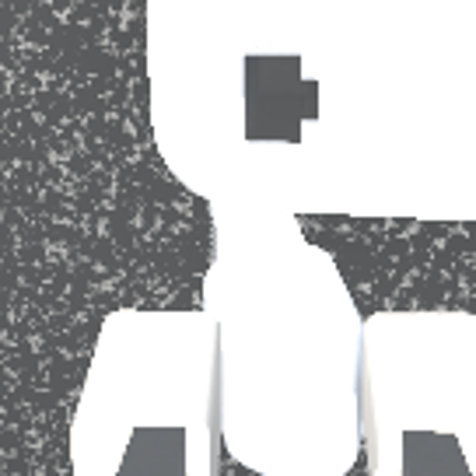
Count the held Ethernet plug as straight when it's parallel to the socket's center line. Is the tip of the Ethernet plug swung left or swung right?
It's swung left.
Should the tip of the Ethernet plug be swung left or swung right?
It should be swung right.
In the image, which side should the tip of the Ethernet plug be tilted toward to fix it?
Right
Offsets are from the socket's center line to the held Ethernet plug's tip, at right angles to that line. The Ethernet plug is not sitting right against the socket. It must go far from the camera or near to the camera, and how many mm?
Near to the camera, by 3 mm.
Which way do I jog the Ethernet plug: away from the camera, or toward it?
toward
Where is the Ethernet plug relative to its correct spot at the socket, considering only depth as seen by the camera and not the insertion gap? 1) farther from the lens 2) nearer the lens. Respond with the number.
1
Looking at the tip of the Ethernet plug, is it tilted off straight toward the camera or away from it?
Away
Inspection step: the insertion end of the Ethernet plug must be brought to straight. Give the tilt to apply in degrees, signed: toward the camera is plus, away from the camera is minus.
6°
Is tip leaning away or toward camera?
away
